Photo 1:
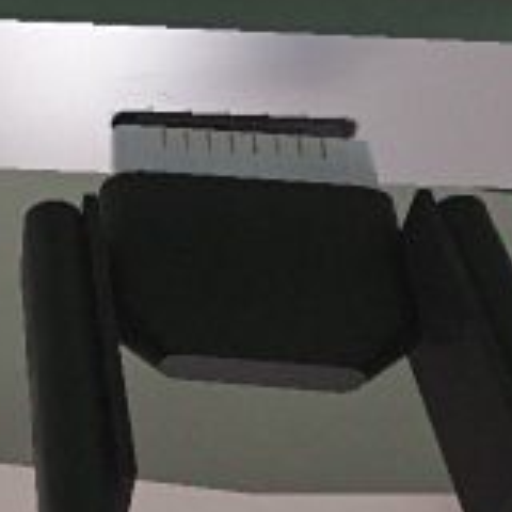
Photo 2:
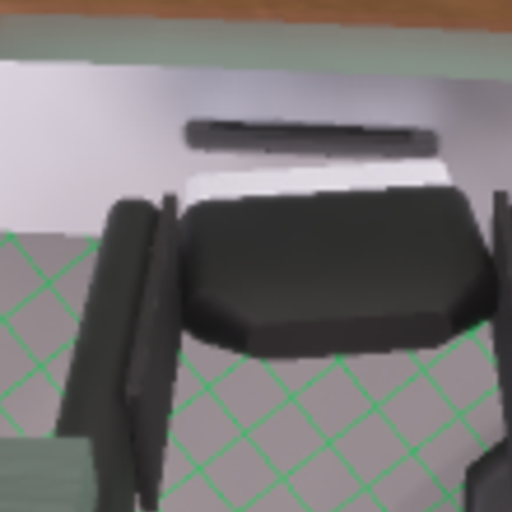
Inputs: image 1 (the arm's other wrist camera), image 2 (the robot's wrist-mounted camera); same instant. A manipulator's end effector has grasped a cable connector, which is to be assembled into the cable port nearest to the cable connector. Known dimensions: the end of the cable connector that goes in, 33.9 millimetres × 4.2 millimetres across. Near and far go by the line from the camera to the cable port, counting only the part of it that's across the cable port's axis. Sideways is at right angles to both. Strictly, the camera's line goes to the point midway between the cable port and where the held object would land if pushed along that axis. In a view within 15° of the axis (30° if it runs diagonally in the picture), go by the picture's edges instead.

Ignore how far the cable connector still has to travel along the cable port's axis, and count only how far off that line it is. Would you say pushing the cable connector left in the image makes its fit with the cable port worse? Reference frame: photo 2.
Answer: No
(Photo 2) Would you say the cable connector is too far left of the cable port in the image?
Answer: No
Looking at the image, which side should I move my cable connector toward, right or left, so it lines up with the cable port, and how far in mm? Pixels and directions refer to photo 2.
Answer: Left, 0.9 mm
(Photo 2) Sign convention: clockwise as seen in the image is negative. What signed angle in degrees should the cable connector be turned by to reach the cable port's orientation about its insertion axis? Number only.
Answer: -3.5
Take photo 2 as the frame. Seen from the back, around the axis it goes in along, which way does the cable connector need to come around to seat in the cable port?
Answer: Clockwise
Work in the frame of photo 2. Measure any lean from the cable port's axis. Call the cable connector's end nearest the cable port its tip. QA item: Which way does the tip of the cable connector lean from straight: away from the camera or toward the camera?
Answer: The tip leans 2.0° away from the camera.
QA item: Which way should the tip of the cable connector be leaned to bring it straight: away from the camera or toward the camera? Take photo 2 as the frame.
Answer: The tip should be leaned 2.0° toward the camera.
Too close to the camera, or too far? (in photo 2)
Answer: Too far.
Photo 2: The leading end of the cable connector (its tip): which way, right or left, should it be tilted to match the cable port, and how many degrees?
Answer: Right, 5.7°
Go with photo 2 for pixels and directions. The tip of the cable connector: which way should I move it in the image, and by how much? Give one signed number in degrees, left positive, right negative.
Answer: -5.7°
